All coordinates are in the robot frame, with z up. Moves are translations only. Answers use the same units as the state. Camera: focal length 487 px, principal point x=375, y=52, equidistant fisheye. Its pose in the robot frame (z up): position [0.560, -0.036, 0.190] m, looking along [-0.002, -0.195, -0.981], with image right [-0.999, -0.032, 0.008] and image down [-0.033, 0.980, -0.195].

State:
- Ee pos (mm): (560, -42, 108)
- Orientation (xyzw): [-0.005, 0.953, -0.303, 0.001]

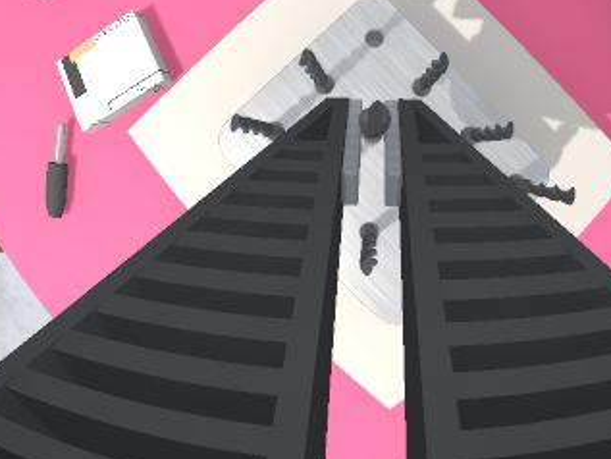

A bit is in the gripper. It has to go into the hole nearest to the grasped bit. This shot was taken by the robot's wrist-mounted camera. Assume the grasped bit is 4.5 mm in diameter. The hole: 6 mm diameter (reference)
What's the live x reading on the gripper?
560
